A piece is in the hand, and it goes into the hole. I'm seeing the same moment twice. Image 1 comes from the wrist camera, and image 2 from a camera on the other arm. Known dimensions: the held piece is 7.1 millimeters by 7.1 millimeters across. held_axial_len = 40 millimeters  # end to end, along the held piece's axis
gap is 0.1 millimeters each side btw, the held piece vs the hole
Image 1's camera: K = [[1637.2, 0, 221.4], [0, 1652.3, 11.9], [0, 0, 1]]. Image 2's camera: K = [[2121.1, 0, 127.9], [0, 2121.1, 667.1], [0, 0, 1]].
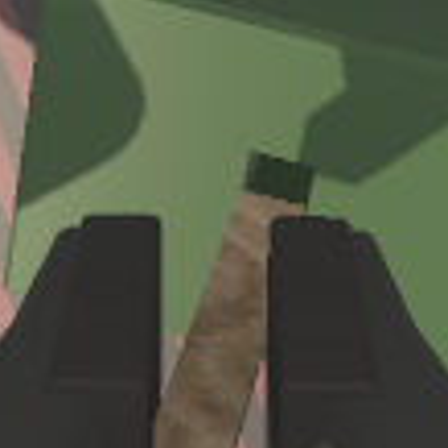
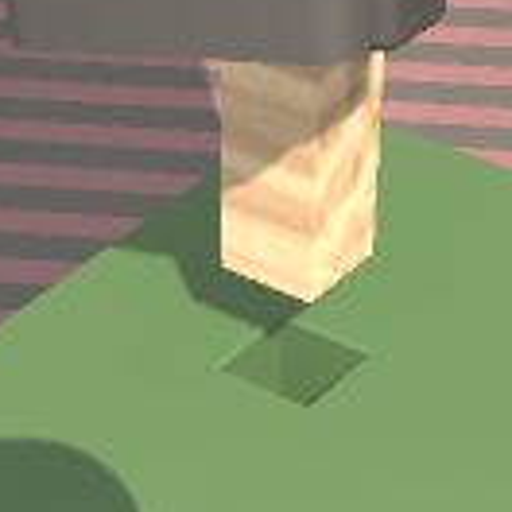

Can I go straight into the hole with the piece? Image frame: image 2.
Yes. It's lined up and straight, so push it straight in.
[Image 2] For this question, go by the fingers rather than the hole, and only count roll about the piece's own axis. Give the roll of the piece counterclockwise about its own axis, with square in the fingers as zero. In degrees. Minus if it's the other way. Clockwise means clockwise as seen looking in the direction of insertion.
-9
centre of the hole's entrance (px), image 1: (277,188)
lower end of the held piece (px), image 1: (266,225)
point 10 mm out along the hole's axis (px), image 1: (262,235)
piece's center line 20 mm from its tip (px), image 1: (230,333)
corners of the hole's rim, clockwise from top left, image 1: (252,152), (315,169), (303,223), (240,207)
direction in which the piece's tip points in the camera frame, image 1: [0.20, -0.41, 0.89]
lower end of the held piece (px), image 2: (297,259)
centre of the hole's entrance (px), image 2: (294,358)
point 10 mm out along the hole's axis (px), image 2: (297,232)
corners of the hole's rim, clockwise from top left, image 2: (219,365), (282,314), (369,351), (307,403)
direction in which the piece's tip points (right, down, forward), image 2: [0.03, 0.72, 0.70]
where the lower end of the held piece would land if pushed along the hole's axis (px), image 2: (294,357)
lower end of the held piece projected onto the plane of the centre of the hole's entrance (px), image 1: (278,188)
